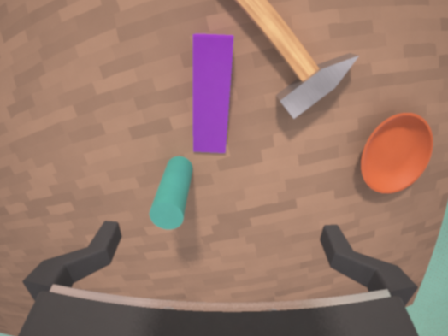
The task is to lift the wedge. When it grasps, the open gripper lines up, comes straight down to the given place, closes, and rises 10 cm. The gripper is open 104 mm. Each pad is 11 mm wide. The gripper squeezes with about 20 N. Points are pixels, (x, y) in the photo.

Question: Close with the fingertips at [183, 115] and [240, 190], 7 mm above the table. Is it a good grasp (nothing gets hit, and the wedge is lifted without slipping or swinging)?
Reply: No.
